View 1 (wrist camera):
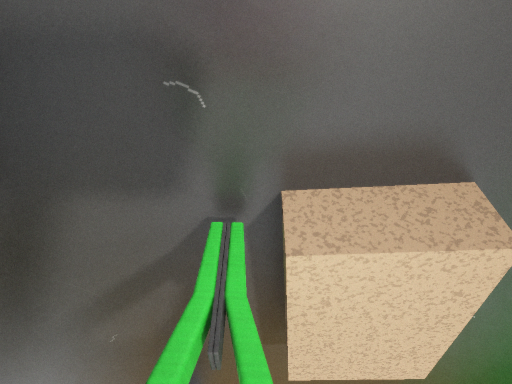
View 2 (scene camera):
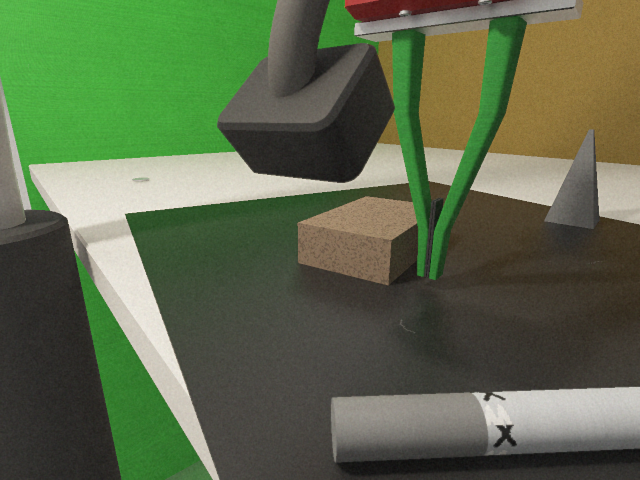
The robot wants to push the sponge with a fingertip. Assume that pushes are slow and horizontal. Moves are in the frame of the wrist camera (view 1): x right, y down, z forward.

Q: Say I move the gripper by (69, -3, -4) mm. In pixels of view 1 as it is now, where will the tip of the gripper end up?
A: (434, 226)

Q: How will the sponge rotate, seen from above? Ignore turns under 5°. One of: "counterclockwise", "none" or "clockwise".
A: clockwise
